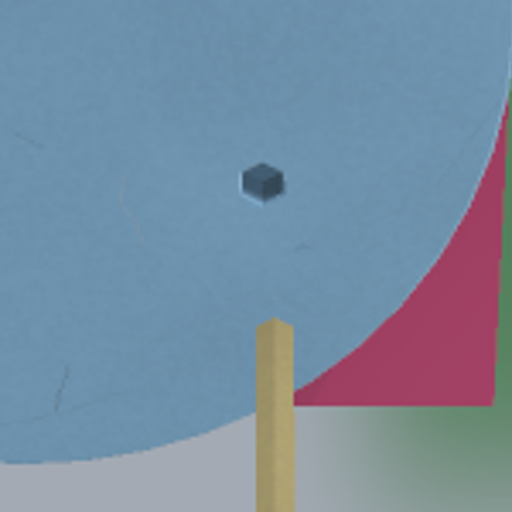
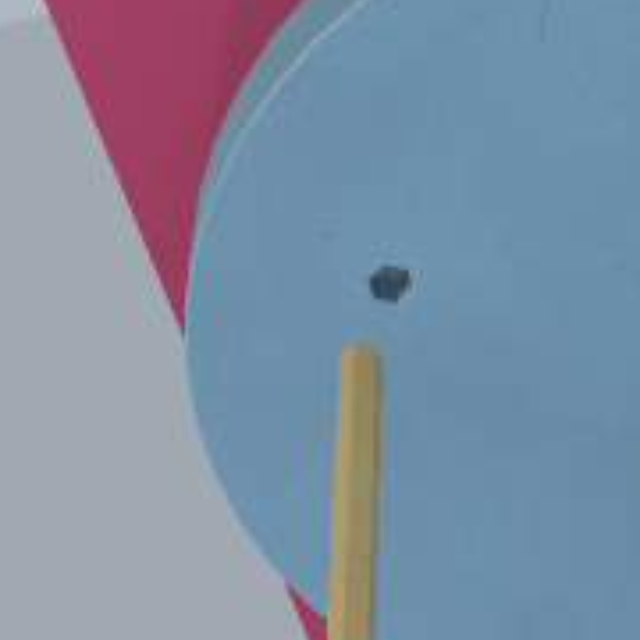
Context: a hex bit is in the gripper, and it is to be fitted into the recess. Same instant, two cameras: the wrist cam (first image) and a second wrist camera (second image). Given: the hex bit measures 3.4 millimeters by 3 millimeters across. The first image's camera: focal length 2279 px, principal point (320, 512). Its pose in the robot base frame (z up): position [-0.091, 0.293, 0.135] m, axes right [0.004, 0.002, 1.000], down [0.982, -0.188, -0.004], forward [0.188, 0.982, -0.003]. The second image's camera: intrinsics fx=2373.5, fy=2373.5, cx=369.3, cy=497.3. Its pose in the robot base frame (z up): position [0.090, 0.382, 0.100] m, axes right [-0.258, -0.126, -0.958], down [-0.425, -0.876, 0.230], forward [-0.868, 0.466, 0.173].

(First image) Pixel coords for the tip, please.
(275, 333)
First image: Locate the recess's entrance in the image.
(261, 184)
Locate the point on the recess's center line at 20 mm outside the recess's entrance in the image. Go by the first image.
(256, 304)
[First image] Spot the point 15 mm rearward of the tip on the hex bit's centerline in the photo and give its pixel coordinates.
(275, 438)
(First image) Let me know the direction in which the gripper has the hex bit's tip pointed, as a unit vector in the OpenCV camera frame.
[-0.02, -0.60, 0.80]
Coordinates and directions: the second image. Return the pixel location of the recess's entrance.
(391, 285)
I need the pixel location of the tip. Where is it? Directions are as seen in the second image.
(361, 356)
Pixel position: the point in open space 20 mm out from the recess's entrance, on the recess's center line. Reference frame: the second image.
(393, 416)
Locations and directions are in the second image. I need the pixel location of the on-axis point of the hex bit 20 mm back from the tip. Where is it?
(355, 508)
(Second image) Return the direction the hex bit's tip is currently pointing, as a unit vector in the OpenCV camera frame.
[0.02, -0.60, 0.80]
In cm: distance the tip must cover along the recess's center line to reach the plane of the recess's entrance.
1.73 cm
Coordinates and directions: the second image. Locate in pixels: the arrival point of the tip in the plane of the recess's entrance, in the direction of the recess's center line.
(361, 246)
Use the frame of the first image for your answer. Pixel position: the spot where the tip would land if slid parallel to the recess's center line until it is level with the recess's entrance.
(278, 229)
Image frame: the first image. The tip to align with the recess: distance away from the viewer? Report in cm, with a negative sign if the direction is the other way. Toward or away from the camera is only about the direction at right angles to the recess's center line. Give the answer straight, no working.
-0.44
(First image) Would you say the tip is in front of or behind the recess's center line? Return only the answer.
Behind
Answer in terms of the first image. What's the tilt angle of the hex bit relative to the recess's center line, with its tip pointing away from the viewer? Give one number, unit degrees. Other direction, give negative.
0
